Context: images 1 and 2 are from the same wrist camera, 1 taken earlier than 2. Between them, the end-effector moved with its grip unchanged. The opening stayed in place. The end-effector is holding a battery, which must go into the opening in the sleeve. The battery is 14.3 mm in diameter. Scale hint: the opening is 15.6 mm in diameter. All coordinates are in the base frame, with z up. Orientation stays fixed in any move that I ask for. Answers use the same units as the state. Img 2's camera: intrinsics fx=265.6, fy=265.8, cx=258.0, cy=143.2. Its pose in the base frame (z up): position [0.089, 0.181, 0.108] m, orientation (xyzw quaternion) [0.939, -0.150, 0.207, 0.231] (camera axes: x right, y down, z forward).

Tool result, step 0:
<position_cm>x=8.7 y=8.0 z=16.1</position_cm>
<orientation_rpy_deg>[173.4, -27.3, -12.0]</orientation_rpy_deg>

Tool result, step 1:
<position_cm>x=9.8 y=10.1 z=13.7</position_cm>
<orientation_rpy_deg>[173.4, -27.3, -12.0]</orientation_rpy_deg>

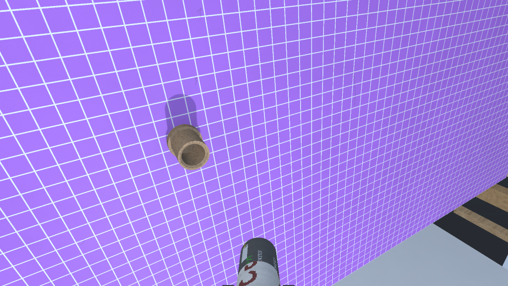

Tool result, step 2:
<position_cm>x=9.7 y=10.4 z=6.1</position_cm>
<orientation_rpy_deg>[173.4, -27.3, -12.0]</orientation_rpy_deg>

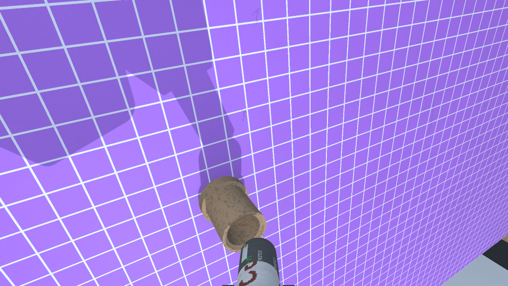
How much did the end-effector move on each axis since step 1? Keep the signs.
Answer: x=-0.1 y=0.3 z=-7.6

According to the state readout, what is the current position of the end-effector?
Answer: x=9.7 y=10.4 z=6.1

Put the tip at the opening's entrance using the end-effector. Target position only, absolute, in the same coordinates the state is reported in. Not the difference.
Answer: x=9.7 y=10.6 z=5.0

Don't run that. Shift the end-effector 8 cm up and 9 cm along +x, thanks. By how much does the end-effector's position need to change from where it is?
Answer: x=9.0 y=0.0 z=8.0

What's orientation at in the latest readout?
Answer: [173.4, -27.3, -12.0]
